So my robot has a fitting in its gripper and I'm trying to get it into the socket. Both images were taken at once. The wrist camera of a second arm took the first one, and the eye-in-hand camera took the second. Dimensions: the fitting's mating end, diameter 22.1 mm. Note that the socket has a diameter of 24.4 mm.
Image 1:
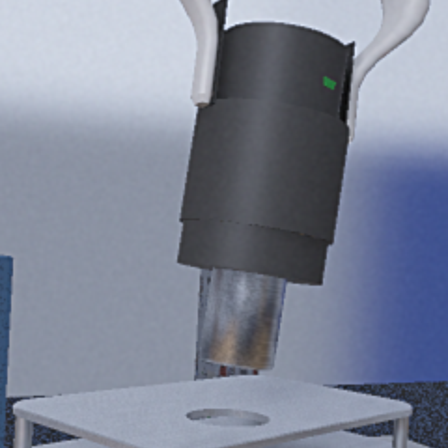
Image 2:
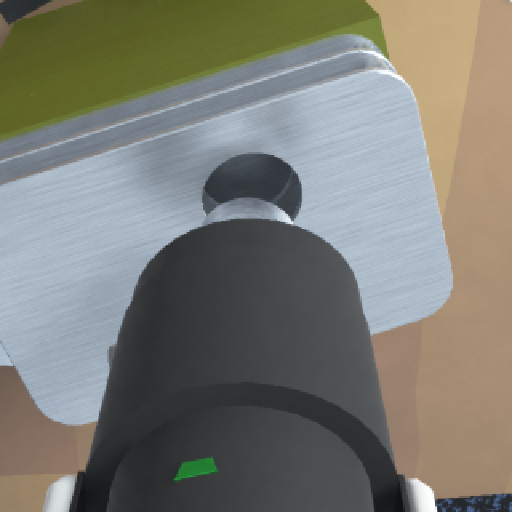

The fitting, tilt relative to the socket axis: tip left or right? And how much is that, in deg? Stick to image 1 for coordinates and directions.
Left, 5.6°

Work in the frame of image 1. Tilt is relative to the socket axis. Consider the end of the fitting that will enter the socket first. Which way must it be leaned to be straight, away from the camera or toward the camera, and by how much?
Away from the camera, 4.1°

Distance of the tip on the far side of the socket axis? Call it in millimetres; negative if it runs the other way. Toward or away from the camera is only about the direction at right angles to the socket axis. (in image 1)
3.2

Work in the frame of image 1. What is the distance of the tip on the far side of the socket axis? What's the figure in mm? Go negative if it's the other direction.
3.2

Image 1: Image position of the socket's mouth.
[228, 417]

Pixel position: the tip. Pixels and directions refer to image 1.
[235, 364]

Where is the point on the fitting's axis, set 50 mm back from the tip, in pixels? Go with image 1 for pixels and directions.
[261, 196]

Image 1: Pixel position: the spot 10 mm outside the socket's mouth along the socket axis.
[230, 382]

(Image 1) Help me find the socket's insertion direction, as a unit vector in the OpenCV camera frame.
[-0.06, 1.00, 0.02]

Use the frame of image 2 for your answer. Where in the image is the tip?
[247, 238]

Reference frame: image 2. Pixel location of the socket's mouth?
[252, 198]

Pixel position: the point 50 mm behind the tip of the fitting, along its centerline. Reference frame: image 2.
[244, 394]

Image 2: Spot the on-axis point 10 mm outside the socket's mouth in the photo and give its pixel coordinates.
[257, 219]

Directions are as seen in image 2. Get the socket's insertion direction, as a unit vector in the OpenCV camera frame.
[-0.13, -0.44, 0.89]

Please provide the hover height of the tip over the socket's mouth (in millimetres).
14.8 mm

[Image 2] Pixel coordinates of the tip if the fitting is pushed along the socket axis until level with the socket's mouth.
[241, 206]

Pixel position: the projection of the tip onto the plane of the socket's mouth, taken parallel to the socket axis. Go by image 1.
[232, 415]
